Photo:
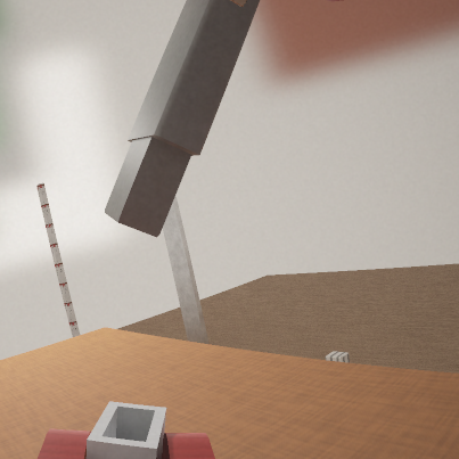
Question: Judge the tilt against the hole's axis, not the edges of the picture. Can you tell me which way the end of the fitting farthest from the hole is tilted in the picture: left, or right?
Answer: Right
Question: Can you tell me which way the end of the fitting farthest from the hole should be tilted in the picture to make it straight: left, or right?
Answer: Left
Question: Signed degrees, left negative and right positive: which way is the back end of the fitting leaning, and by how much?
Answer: +18°
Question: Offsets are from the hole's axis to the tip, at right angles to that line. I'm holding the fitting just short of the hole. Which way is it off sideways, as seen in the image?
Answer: Left.
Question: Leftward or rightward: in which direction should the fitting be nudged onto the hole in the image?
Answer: Rightward
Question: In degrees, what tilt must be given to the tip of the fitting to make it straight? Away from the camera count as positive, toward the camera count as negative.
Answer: -4°
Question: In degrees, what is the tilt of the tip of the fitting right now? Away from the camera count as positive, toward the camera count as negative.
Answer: +4°
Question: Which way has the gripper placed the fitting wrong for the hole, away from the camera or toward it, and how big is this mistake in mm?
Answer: Away from the camera, 1 mm.
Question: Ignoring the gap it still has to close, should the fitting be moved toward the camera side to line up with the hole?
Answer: Yes
